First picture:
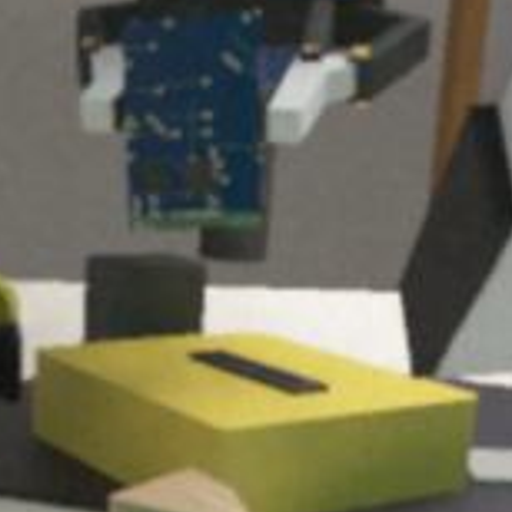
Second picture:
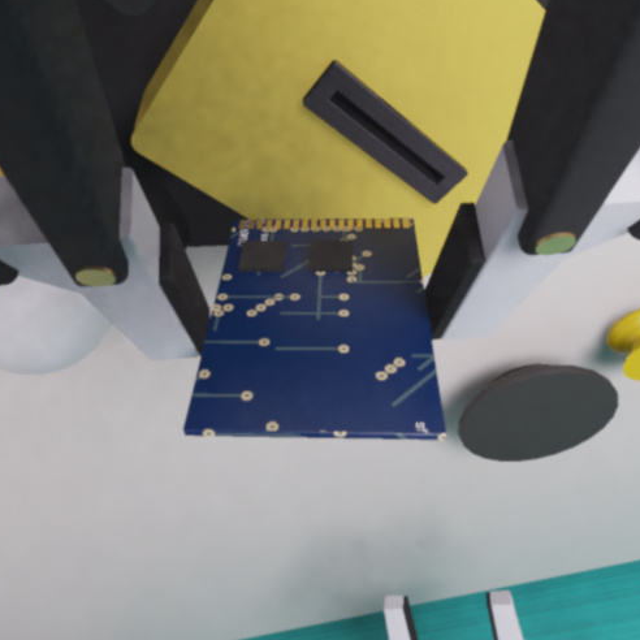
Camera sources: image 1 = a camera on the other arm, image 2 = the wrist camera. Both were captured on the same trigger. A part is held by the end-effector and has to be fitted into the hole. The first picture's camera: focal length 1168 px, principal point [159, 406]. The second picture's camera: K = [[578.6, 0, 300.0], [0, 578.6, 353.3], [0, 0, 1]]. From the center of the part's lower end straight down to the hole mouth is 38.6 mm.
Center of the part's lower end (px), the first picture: [195, 228]
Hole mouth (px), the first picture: [255, 367]
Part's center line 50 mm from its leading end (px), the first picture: [190, 51]
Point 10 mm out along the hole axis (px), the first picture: [257, 333]
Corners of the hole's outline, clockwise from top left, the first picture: [210, 353], [218, 352], [305, 381], [296, 382]
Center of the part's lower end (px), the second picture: [323, 221]
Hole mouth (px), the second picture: [390, 141]
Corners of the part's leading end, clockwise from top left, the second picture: [235, 219], [413, 217], [412, 223], [236, 225]
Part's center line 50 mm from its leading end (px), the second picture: [314, 389]
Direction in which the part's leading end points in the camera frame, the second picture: [0.06, -0.71, 0.70]
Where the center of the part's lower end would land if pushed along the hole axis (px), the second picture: [312, 135]
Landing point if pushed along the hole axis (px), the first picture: [187, 357]
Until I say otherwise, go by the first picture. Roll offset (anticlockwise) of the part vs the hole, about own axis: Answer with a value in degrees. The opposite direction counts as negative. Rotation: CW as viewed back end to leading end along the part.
+41
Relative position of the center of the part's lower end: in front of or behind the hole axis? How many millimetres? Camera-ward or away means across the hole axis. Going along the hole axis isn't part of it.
Behind, 7.8 mm
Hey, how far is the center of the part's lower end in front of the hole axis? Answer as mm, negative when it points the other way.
-7.8
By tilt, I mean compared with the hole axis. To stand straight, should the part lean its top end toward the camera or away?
toward
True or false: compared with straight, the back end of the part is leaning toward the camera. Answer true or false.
false
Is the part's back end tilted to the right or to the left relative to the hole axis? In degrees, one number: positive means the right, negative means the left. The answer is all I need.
-5
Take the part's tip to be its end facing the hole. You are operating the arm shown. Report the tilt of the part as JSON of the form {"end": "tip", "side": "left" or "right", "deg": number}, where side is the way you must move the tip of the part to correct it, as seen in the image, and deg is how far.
{"end": "tip", "side": "left", "deg": 5}
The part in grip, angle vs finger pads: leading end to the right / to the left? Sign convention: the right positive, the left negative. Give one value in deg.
+6
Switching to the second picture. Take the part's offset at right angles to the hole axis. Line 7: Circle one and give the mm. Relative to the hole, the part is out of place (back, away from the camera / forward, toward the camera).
Forward, toward the camera, 7.9 mm
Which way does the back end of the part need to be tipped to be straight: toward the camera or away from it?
The back end needs to be tipped away from the camera.
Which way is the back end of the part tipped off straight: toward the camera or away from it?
The back end is tipped toward the camera.
